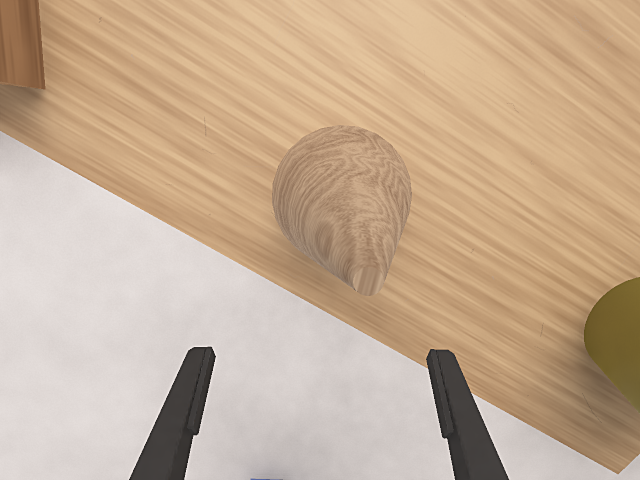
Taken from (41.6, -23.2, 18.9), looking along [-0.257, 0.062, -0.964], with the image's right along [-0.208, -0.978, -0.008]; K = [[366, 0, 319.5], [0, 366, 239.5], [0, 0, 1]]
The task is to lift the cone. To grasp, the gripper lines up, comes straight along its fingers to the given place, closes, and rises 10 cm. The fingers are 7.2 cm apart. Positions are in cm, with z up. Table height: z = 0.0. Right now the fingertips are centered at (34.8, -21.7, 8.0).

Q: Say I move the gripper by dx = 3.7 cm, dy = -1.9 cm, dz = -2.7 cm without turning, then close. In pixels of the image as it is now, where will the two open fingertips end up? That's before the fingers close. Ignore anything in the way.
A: (255, 218) and (445, 219)

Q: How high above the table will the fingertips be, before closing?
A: 5.3 cm

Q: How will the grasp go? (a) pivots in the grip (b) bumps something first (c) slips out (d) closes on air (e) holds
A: e

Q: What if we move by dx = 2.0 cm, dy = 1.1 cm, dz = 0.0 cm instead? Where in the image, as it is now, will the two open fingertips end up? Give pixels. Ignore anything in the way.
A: (165, 303) and (386, 305)
